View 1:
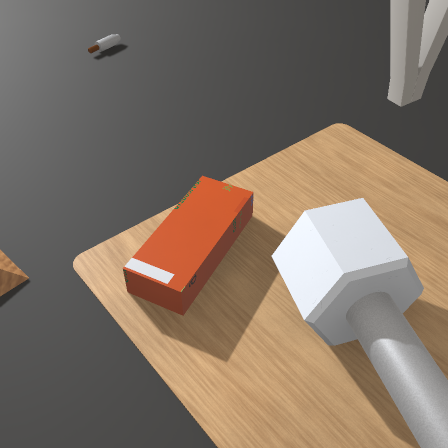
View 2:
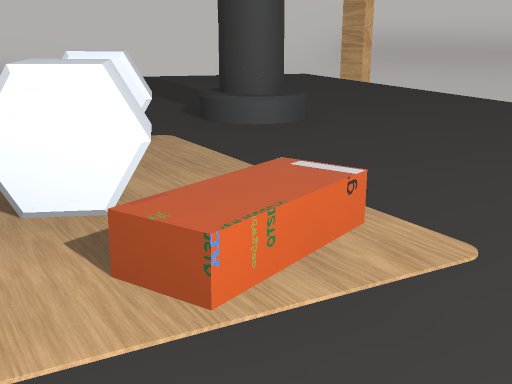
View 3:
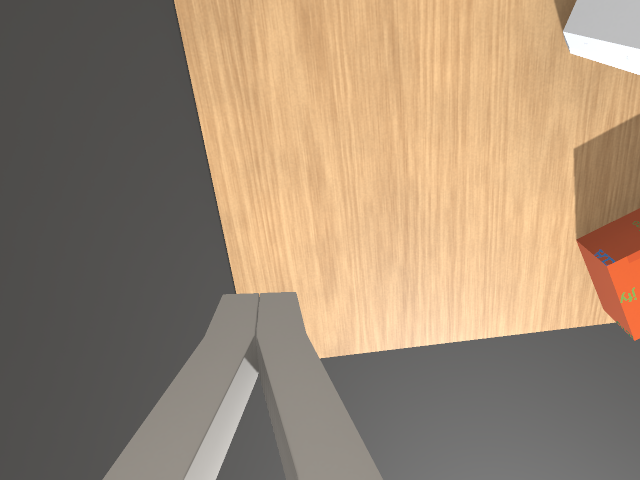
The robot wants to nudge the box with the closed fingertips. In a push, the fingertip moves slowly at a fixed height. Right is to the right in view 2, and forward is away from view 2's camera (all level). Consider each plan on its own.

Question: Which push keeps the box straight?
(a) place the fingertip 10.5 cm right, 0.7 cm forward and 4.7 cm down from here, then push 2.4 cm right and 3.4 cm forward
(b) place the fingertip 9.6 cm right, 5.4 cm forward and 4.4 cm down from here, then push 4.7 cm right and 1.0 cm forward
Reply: (a)
